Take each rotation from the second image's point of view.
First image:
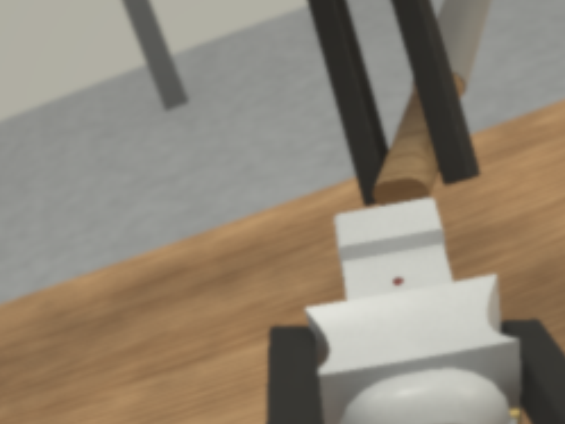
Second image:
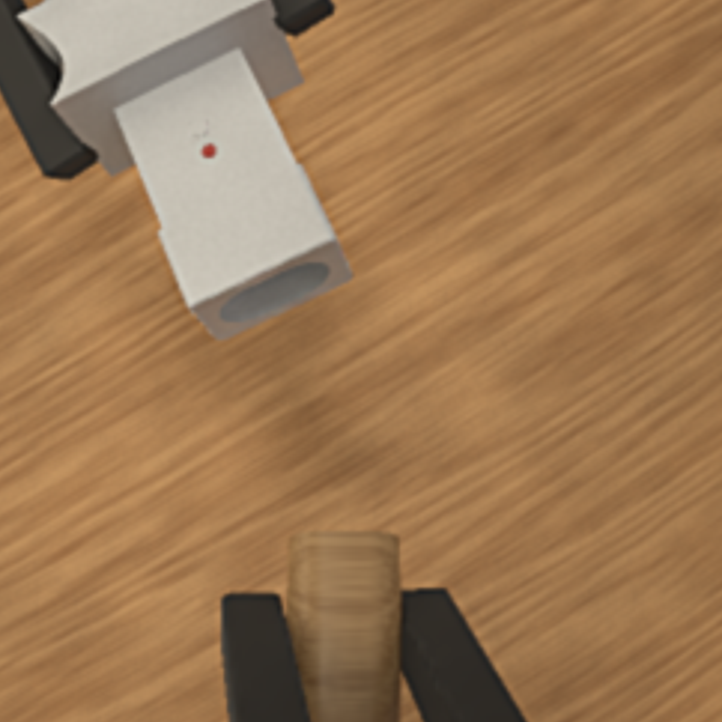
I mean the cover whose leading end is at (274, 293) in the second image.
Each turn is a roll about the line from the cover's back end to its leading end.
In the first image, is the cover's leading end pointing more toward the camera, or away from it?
Away

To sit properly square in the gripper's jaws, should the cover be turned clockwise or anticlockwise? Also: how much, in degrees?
11° anticlockwise
